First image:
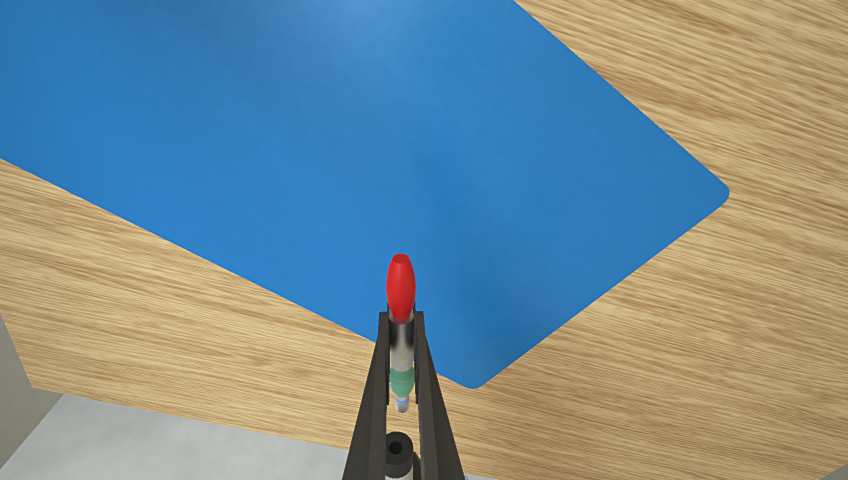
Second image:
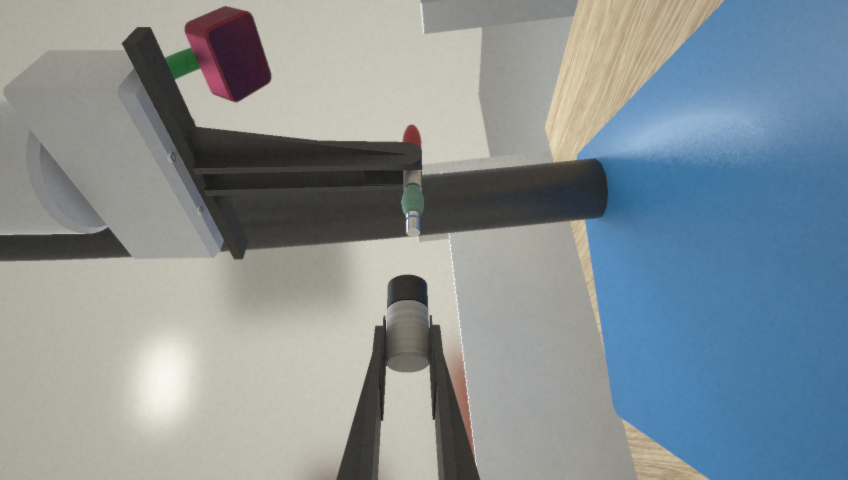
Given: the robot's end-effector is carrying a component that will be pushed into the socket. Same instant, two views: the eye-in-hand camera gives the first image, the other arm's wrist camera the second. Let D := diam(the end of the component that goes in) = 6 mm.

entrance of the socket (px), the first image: (395, 447)
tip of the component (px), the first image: (402, 406)
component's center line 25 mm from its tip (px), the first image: (402, 367)
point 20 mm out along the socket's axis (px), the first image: (394, 421)
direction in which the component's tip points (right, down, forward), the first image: [-0.02, 0.83, 0.56]
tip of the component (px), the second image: (413, 232)
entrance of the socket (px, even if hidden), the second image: (407, 286)
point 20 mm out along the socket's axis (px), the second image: (407, 248)
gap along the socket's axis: 26.1 mm
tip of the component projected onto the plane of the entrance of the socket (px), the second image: (414, 281)
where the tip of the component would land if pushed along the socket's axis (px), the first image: (402, 441)
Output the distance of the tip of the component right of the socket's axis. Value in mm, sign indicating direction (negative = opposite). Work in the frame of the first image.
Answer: 3.3
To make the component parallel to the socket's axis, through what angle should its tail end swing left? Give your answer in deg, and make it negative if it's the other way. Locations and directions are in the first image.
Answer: 0
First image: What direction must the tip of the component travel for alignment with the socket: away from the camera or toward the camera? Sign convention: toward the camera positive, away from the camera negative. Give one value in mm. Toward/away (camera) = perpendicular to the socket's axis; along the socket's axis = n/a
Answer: 2.6
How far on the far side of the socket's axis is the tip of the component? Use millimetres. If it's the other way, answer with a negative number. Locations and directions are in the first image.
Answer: 2.6
